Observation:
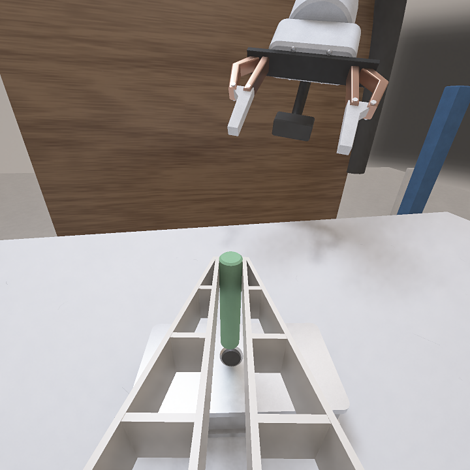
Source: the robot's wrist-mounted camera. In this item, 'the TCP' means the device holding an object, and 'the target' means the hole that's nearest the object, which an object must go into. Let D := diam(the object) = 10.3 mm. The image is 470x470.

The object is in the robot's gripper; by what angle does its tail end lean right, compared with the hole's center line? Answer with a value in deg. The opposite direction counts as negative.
-1
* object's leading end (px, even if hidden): [229, 341]
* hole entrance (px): [231, 355]
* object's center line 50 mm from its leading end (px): [230, 269]
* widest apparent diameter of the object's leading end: 16 px
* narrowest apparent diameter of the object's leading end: 14 px
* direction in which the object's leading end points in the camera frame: [-0.02, 0.86, 0.50]
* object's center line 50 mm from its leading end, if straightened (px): [232, 267]
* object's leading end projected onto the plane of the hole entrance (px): [229, 355]
